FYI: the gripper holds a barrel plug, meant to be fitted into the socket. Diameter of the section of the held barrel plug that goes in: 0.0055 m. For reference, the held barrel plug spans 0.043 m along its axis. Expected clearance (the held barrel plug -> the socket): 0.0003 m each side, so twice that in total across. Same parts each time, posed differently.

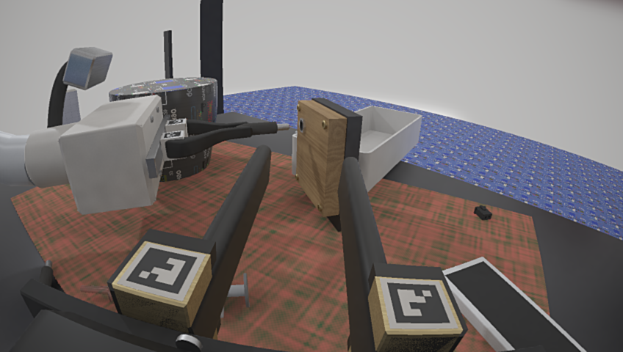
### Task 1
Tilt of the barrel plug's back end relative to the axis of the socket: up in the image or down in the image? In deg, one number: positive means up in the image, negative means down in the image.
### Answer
0

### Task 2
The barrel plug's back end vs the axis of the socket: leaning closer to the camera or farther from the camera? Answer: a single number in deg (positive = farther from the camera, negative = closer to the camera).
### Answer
0
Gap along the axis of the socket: 11.2 mm

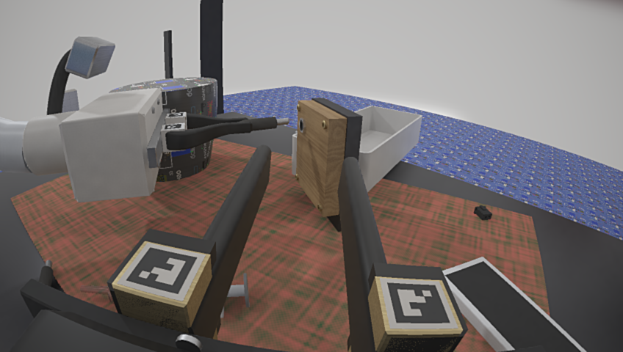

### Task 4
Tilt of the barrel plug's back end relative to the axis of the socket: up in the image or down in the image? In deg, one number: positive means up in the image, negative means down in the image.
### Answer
-2

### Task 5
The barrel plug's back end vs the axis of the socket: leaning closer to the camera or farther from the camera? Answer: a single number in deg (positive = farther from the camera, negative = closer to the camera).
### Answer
3
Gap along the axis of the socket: 11.0 mm
